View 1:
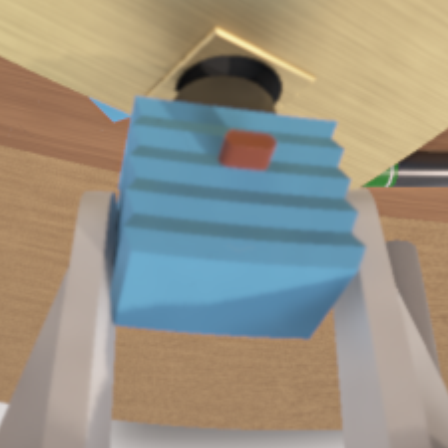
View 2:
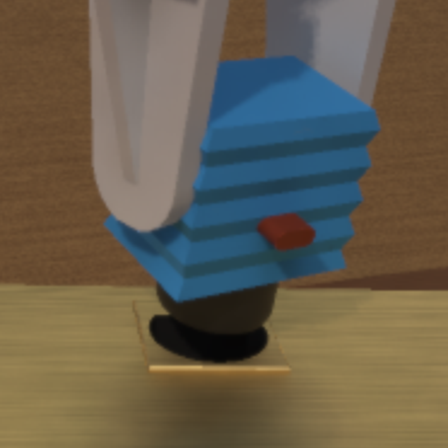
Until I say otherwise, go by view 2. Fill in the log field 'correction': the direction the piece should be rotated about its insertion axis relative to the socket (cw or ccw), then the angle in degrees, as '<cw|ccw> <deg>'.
cw 25
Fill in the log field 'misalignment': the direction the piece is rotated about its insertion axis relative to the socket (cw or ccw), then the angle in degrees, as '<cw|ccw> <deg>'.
ccw 25
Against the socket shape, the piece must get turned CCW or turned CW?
CW
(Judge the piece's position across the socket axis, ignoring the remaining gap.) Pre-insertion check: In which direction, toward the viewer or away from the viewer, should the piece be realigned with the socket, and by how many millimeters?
Toward the viewer, 2 mm
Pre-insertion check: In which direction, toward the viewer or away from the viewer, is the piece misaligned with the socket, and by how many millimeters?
Away from the viewer, 2 mm
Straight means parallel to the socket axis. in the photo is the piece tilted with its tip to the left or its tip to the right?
left
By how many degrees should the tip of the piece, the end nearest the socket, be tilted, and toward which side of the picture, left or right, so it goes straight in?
5° to the right
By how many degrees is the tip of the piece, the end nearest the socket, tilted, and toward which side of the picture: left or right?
5° to the left
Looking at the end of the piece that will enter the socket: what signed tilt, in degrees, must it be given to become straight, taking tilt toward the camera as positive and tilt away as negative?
5°
